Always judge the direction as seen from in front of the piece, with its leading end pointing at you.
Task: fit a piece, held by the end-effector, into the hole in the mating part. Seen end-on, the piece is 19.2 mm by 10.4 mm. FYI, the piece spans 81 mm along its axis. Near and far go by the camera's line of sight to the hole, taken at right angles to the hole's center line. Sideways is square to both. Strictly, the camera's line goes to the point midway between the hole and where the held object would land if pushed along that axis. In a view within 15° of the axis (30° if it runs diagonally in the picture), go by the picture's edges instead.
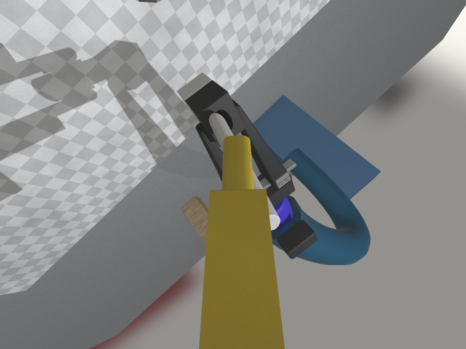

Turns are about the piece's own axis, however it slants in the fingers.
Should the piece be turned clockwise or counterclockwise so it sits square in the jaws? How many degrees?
22 deg counterclockwise

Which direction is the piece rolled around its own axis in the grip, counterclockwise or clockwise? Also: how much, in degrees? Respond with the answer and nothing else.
22 deg clockwise
